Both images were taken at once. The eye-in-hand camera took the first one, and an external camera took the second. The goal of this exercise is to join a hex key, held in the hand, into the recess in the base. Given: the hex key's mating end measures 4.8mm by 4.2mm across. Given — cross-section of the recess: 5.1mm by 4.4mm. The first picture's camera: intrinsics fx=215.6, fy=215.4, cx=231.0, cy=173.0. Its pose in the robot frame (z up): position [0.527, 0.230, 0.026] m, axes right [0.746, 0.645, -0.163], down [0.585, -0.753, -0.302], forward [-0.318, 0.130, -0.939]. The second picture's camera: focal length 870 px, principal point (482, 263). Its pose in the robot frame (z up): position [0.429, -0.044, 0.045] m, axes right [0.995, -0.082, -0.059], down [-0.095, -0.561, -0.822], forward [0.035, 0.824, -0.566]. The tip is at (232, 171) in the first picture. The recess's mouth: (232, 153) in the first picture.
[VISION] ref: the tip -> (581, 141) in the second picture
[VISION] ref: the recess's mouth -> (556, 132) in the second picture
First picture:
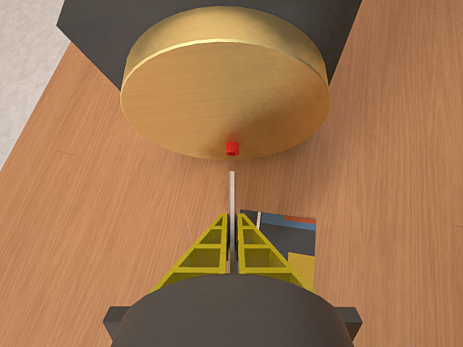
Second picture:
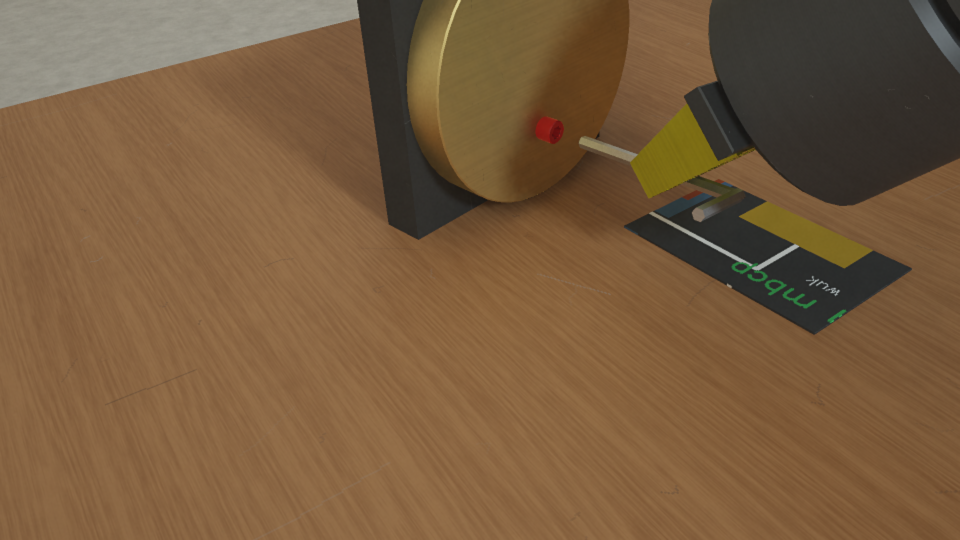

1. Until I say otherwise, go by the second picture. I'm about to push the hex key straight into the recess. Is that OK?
Not yet. Roll the hex key 9° anticlockwise, as seen from its tail end. Then guide it straight in.
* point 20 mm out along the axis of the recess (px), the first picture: (232, 183)
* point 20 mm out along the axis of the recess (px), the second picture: (597, 147)
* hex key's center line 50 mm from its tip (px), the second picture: (695, 182)
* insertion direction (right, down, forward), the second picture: [-0.71, -0.36, 0.60]
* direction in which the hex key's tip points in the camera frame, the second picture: [-0.71, -0.36, 0.60]
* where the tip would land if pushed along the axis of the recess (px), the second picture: (556, 132)
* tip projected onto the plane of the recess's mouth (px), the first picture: (232, 153)
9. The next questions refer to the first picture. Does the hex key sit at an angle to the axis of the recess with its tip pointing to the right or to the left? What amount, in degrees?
0°
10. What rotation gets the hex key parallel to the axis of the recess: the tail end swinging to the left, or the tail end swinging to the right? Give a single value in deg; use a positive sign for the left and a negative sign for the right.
0
